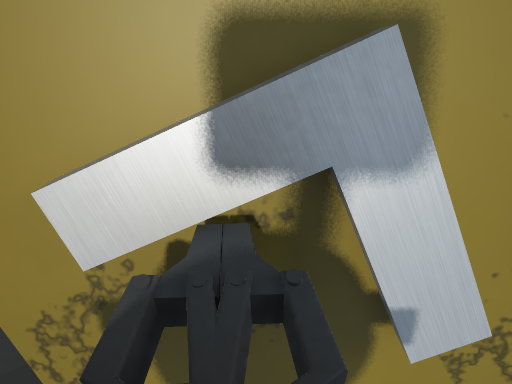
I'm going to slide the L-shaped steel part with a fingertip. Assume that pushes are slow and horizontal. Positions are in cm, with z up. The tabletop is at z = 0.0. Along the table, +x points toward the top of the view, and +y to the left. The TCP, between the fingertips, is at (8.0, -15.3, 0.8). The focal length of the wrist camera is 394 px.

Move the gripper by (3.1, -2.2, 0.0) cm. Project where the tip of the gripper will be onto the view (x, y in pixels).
(296, 144)

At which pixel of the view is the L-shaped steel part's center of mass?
(305, 194)

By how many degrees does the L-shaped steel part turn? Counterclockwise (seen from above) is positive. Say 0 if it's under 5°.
-19

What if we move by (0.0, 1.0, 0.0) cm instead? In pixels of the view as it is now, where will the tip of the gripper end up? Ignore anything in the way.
(194, 239)

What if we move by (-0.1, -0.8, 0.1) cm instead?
(250, 244)
